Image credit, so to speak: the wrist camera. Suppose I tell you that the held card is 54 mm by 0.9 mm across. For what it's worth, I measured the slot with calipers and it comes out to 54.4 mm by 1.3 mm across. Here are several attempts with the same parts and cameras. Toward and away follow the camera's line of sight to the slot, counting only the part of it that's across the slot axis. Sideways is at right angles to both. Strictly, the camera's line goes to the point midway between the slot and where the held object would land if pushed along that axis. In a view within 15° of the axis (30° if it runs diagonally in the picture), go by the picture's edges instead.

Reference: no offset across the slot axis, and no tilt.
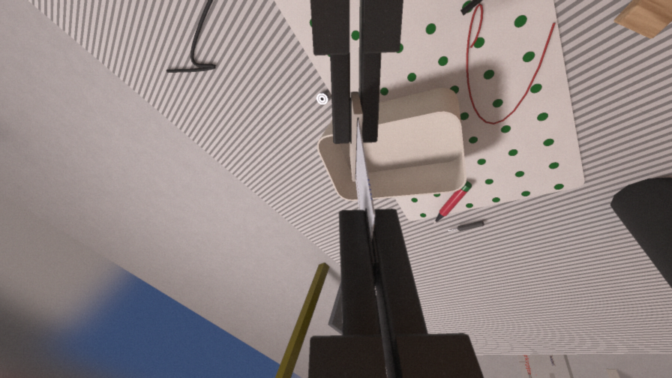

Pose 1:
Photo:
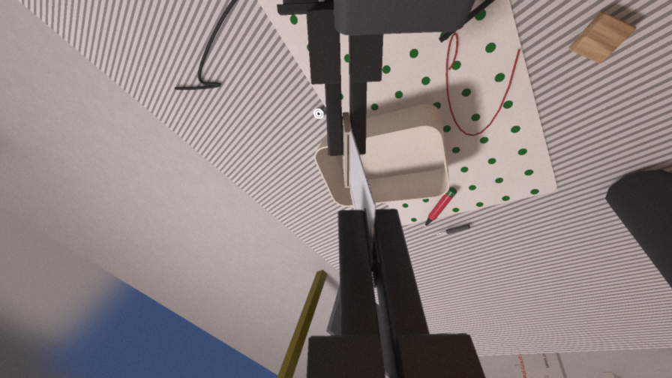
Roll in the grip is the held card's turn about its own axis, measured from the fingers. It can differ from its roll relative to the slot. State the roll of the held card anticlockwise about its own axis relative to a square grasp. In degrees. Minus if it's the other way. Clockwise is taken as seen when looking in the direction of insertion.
0
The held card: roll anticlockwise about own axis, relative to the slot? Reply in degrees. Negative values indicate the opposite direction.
0
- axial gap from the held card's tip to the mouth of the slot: 28.5 mm

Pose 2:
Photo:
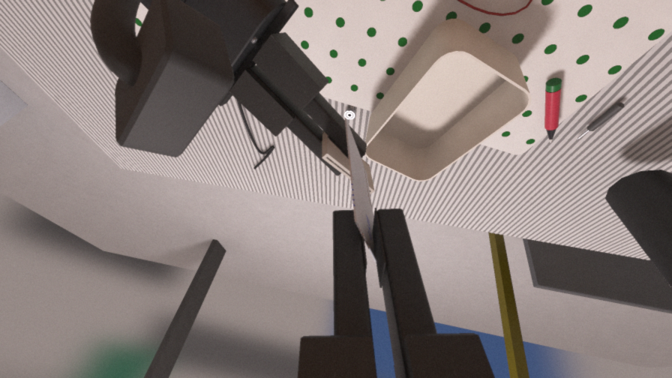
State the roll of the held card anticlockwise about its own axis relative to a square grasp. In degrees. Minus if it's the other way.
18
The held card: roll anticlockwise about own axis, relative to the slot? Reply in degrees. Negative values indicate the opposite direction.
-25
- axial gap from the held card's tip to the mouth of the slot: 10.2 mm

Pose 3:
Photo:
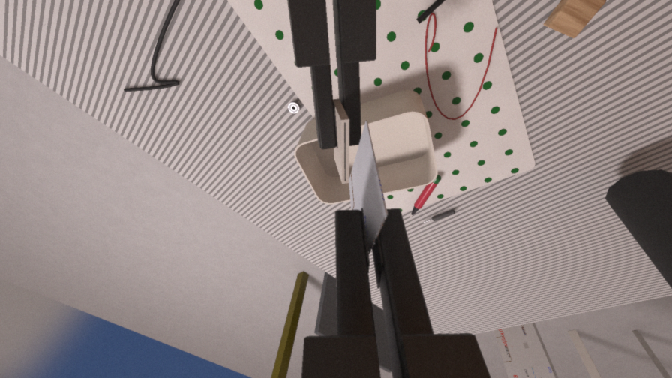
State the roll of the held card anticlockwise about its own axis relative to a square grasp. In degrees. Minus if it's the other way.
-12
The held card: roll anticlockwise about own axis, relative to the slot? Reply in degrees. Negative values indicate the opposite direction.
-12
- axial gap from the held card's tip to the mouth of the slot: 11.3 mm
